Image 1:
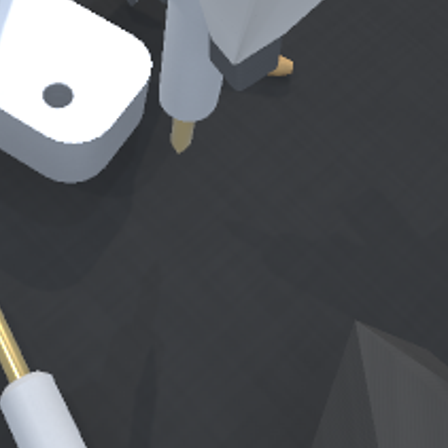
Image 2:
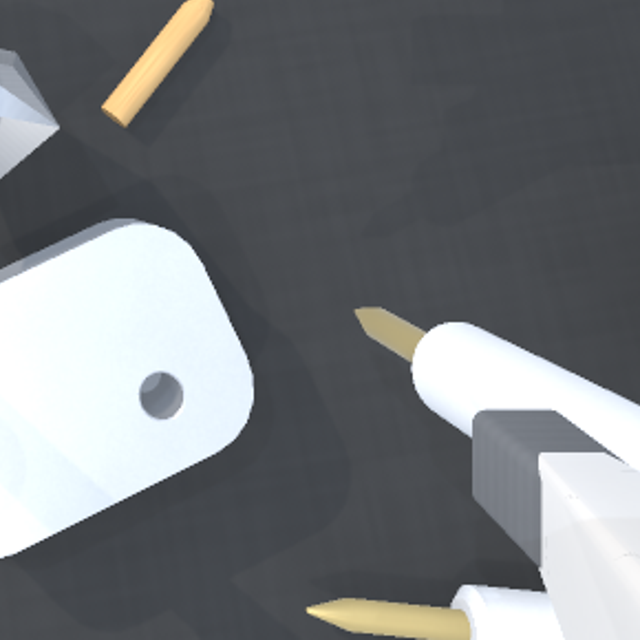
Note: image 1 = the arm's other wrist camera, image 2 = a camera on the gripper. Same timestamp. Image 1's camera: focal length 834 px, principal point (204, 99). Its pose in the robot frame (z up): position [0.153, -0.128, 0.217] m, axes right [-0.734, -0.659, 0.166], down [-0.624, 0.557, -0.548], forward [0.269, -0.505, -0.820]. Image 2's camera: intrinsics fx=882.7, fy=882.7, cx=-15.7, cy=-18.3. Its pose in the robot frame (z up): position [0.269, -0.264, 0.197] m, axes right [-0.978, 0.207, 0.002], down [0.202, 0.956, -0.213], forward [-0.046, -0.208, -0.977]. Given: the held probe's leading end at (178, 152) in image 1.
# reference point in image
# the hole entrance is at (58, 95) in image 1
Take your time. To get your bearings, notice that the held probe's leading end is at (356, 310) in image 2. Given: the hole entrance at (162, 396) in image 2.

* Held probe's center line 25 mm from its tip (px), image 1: (186, 108)
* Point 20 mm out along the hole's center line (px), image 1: (59, 52)
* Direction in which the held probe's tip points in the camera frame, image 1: [-0.10, 0.47, 0.88]
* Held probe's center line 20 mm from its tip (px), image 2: (414, 345)
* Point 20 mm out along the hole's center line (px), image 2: (186, 426)
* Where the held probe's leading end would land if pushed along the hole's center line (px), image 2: (342, 305)
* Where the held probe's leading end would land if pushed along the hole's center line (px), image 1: (175, 163)

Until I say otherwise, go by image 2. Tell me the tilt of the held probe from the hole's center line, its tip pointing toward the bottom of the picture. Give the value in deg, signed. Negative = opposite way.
-7

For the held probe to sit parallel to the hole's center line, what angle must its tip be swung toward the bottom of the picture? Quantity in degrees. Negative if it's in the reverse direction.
+7

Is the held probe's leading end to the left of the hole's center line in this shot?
No

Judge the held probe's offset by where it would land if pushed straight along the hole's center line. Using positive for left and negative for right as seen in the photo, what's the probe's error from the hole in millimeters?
-34.5 mm

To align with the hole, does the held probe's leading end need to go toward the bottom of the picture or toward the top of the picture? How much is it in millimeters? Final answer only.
15.7 mm down

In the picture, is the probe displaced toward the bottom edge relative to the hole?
No

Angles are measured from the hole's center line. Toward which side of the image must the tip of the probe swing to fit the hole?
Right

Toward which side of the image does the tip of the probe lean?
Left

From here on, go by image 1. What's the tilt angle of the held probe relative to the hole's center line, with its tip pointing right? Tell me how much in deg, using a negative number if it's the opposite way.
+4

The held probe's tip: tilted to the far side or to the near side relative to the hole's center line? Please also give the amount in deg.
6 degrees to the far side
